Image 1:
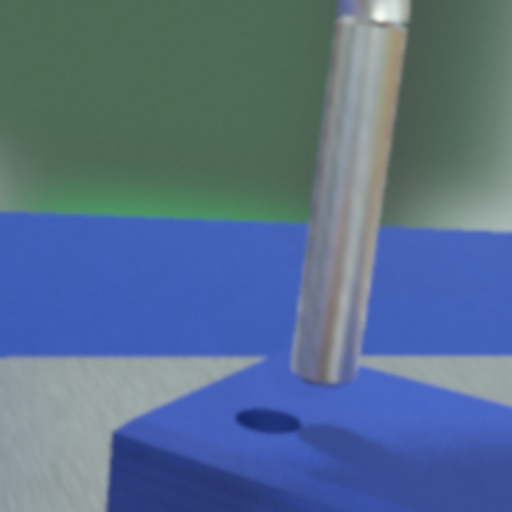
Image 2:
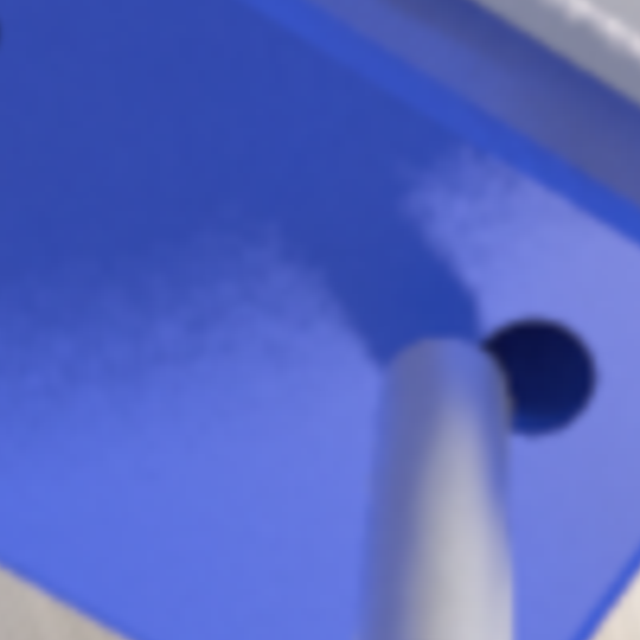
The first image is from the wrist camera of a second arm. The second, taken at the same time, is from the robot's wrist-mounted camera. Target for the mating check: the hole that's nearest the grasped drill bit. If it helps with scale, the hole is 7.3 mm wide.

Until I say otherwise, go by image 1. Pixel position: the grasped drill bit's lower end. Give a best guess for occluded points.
[322, 377]
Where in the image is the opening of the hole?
[268, 421]
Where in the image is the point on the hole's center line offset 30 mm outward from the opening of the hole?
[301, 144]
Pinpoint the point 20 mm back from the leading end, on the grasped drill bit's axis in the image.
[348, 191]
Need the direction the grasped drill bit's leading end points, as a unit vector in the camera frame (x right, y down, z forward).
[-0.11, 0.95, 0.29]
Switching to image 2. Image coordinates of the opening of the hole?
[533, 377]
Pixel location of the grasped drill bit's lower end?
[442, 394]
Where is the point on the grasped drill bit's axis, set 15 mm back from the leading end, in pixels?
[438, 511]
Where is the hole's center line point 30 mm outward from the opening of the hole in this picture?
[547, 623]
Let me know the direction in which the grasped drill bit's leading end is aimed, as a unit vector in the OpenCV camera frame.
[0.01, -0.28, 0.96]
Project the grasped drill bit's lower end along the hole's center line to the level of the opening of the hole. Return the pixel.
[443, 354]
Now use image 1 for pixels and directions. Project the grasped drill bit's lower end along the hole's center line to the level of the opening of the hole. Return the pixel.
[315, 429]
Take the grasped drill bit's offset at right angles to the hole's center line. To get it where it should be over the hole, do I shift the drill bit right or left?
left
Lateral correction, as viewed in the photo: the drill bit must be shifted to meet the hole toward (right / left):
Left
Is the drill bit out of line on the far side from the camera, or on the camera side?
On the camera side, 0.7 mm.
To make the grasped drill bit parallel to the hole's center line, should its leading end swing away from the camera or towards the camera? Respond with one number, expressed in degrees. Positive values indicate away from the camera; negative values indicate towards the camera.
0.0
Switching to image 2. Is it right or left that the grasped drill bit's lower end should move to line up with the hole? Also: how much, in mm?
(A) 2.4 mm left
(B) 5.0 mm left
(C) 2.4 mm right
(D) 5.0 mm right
D
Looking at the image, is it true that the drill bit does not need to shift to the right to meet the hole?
No
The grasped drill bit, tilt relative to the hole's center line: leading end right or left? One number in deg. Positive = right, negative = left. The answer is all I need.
+0.1
